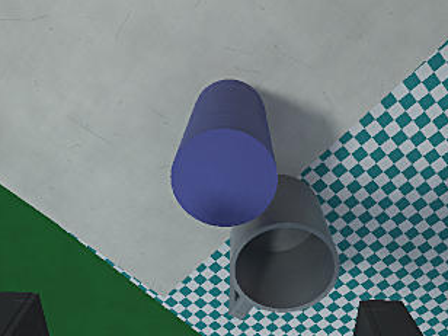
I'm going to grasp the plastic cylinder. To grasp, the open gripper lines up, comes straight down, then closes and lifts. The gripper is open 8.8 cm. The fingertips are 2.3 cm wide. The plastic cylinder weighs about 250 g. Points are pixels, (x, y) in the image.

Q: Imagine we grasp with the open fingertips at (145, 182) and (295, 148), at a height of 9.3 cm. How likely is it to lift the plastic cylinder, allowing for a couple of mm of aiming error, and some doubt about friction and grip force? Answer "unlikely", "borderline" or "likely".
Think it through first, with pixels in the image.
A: Way in: clear.
The fingers overlap it by 2.6 cm from their tips.
Width at the pads: 5.4 cm
Once gripped, the pads press on it head-on.
Weight: about 250 g
Center of mass: (227, 142), 0.1 cm horizontally from the middle of where it's gripped
The pads can hold that.
Answer: likely
